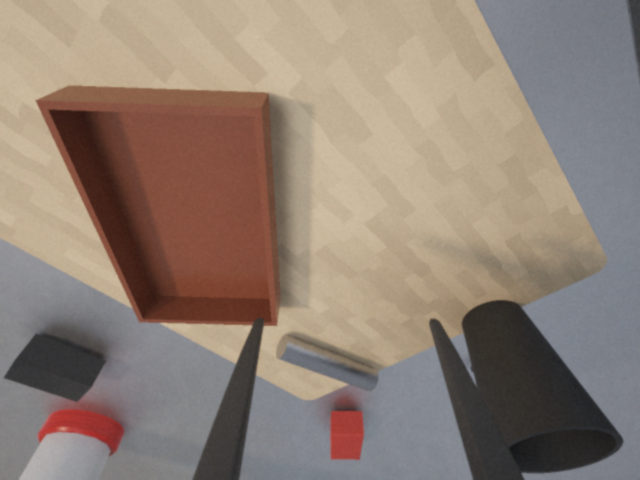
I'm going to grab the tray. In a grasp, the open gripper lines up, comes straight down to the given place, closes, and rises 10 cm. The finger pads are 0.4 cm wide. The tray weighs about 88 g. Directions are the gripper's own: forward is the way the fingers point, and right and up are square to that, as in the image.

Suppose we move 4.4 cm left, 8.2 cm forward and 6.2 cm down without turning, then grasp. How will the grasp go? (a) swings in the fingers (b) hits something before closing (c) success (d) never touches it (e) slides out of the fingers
c

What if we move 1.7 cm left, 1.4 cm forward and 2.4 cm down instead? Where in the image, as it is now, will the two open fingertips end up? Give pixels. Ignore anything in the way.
[238, 329] and [378, 329]

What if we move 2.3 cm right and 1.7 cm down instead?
[319, 345] and [474, 345]
